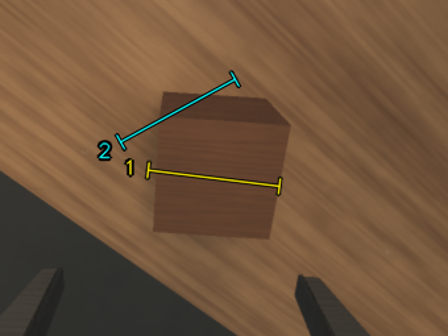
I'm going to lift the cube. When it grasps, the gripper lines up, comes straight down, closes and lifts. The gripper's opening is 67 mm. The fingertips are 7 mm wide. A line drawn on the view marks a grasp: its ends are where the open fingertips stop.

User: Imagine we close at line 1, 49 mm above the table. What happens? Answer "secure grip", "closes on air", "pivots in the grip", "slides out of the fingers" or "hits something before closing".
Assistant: secure grip
